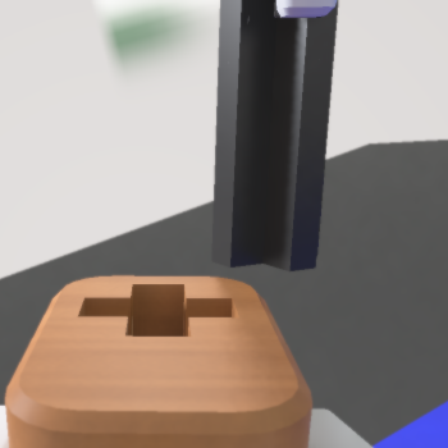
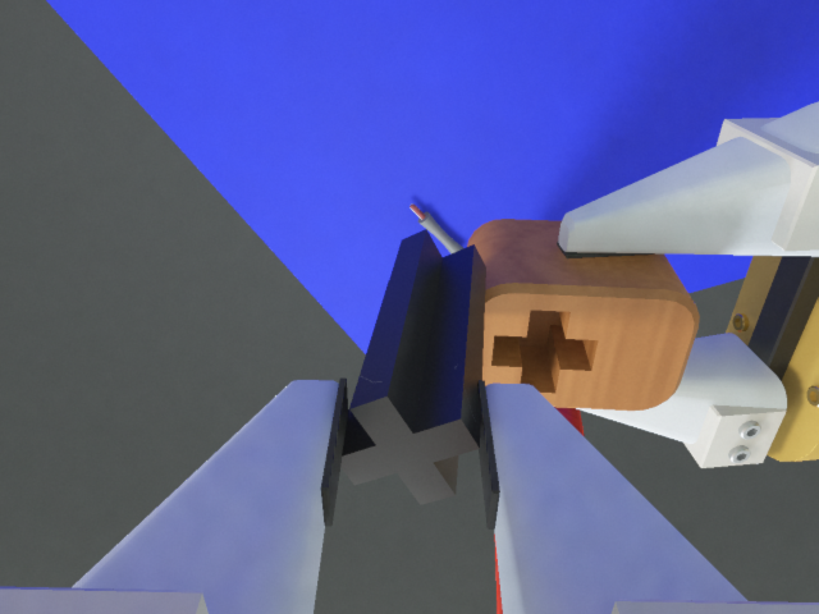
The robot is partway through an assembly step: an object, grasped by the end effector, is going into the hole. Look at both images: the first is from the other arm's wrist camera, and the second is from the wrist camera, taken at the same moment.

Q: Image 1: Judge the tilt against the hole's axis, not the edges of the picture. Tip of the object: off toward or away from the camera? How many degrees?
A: Toward, 3°

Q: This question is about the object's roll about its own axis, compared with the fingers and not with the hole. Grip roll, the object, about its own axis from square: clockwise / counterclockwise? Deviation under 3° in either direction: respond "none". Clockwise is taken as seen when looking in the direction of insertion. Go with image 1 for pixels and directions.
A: Counterclockwise

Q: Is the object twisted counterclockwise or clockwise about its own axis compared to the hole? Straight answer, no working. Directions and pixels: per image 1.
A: Counterclockwise

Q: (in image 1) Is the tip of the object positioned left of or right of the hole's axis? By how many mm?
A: Right, 15.5 mm

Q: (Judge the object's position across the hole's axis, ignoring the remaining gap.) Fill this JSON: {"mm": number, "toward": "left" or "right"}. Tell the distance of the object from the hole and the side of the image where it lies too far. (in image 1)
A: {"mm": 15.5, "toward": "right"}

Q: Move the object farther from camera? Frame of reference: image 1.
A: No

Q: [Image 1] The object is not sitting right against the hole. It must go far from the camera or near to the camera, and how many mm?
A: Near to the camera, by 24.0 mm.

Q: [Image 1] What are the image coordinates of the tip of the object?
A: [265, 259]

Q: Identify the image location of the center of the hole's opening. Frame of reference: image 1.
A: [158, 307]

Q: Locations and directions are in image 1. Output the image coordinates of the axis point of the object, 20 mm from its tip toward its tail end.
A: [272, 134]

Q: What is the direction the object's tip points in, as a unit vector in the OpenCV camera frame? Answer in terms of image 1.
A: [0.00, 0.96, 0.28]

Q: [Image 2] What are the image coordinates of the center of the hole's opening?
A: [543, 353]

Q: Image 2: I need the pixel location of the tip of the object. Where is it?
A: [436, 273]

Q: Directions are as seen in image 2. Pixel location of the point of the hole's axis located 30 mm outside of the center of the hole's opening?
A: [565, 464]

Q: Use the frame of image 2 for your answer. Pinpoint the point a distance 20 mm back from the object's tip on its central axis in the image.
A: [425, 334]

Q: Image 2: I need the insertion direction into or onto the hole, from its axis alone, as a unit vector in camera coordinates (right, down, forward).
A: [0.07, -0.54, 0.84]

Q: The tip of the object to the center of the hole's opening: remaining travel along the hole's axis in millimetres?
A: 0.6 mm

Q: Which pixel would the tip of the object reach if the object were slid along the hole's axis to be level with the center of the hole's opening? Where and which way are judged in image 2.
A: [436, 272]

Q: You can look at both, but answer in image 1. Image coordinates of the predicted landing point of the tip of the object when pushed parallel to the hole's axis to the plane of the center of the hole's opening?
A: [265, 262]

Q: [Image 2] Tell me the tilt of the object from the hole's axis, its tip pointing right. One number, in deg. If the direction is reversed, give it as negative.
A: 3
